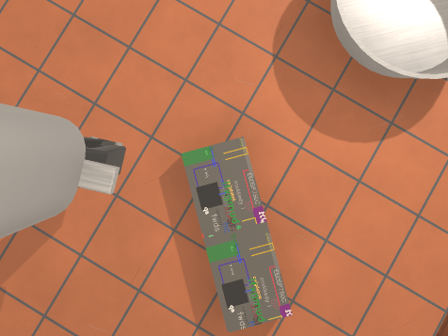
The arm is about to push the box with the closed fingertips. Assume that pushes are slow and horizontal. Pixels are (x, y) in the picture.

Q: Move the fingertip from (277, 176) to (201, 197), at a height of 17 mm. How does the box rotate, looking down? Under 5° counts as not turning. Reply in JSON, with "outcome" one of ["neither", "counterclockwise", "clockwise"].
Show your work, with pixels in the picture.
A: In the picture, it goes mostly left.
The center of mass is at (235, 230).
The push's line passes above the center of mass.
Pushing left, above the center of mass, turns it counterclockwise.
Answer: {"outcome": "counterclockwise"}
